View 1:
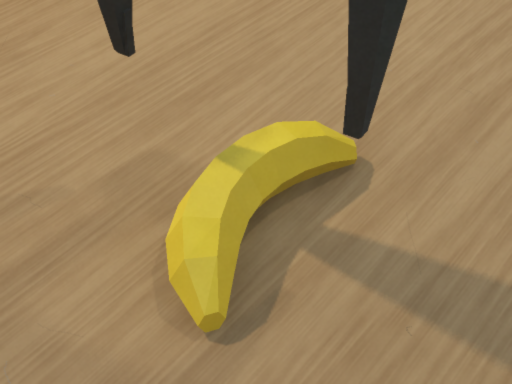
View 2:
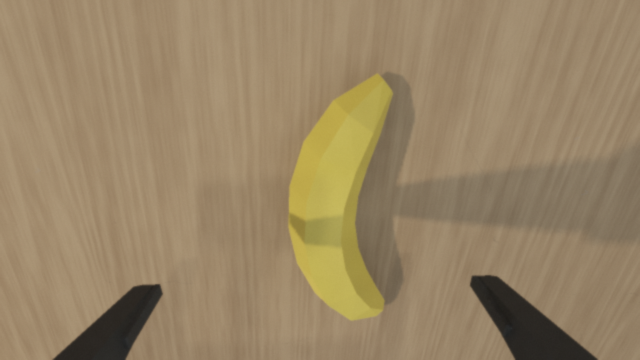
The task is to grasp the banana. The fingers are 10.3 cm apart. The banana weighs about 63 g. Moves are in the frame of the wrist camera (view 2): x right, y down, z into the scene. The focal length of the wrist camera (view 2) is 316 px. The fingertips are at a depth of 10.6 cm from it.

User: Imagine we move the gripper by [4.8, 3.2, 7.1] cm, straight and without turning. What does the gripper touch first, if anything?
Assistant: Nothing

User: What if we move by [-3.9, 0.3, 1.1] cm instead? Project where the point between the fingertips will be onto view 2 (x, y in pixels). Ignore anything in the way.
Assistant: [213, 282]

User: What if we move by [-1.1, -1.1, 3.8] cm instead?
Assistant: [293, 232]
